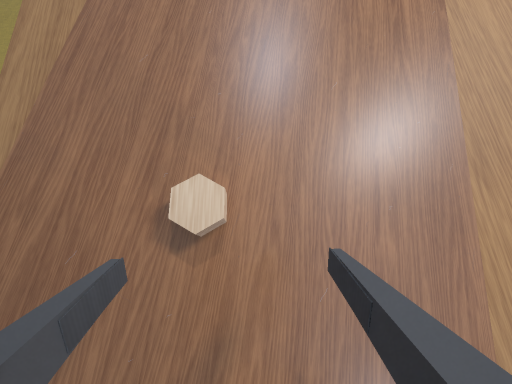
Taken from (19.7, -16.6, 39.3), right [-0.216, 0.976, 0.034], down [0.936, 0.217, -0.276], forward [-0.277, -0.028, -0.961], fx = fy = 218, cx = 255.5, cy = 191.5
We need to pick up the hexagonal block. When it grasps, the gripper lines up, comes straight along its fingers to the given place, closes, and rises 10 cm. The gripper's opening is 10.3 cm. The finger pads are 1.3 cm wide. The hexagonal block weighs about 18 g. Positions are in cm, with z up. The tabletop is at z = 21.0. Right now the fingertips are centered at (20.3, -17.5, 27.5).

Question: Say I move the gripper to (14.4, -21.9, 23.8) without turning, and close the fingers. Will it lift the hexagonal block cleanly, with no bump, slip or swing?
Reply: No.

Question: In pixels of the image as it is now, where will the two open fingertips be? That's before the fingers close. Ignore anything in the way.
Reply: (125, 170) and (263, 166)

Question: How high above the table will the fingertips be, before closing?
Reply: 2.8 cm
